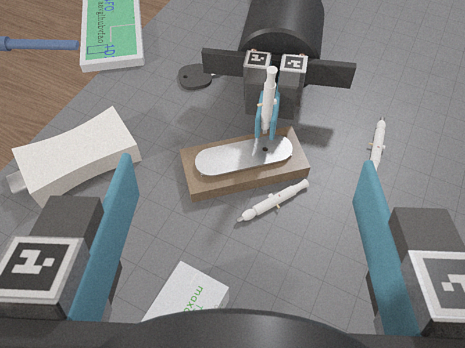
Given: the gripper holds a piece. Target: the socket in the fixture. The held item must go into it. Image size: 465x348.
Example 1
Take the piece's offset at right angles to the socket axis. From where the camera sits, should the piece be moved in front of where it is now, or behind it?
in front

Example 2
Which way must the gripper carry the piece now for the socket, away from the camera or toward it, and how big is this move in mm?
Toward the camera, 5 mm.

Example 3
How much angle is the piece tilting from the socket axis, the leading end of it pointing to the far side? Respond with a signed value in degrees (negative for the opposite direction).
1
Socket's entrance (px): x=265, y=149
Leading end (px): x=264, y=132
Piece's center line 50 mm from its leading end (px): x=271, y=78
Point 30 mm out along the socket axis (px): x=268, y=120
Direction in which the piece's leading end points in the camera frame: [0.00, 0.53, 0.85]
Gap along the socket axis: 12 mm
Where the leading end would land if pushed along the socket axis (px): x=263, y=143
